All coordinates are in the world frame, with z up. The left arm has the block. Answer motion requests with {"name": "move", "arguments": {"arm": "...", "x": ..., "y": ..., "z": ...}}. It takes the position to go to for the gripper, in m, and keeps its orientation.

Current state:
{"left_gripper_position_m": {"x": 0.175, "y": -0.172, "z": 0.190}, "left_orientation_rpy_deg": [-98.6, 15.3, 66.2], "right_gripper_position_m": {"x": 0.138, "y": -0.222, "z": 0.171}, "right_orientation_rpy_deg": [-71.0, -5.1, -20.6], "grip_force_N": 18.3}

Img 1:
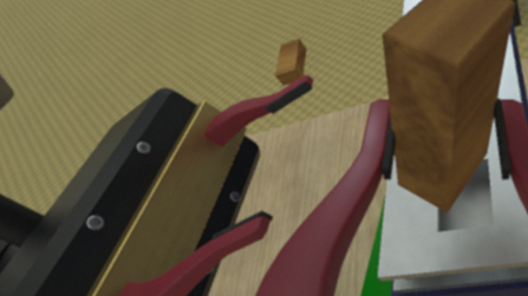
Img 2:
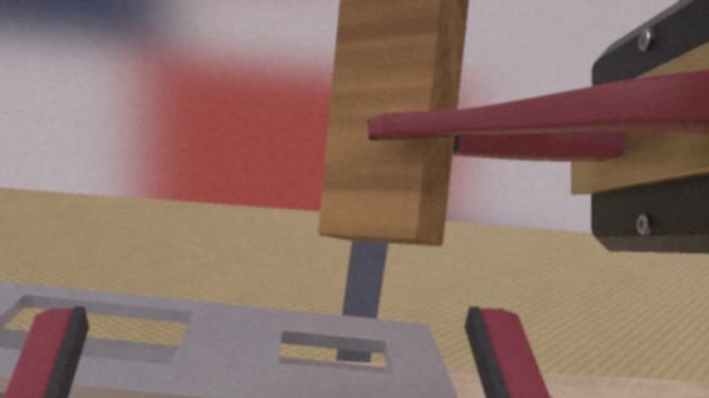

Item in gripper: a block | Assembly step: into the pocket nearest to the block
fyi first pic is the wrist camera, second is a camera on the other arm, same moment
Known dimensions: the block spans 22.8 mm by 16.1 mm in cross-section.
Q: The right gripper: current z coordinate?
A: 0.171
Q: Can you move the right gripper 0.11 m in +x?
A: {"name": "move", "arguments": {"arm": "right", "x": 0.248, "y": -0.222, "z": 0.171}}
